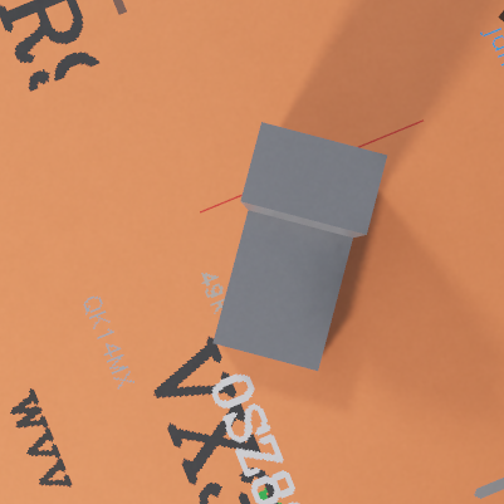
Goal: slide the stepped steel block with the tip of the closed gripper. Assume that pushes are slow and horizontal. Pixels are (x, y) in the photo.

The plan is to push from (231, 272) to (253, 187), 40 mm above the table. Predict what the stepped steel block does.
It slides, and turns clockwise by about 25° (seen from above).
